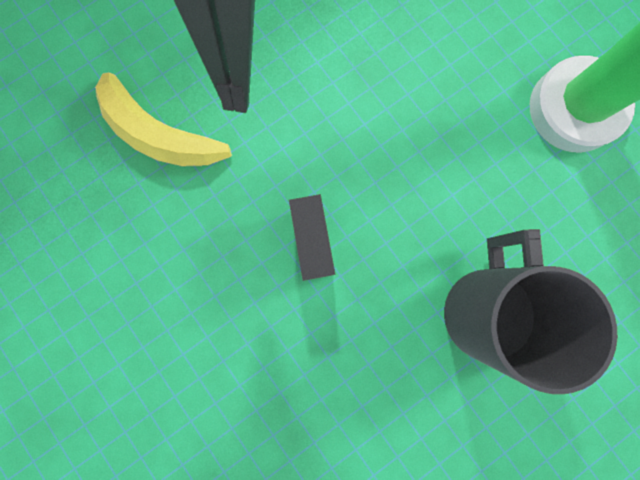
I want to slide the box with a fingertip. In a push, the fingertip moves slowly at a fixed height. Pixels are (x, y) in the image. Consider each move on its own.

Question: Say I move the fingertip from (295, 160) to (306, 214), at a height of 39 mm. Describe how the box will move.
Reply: It slides along with almost no turn.

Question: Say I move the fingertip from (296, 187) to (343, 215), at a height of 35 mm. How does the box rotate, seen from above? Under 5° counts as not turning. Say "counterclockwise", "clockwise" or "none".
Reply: clockwise

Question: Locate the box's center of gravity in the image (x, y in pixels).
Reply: (312, 240)

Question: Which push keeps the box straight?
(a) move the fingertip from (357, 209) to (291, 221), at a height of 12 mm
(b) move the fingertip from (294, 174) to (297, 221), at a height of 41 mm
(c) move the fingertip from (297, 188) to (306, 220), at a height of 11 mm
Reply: (c)
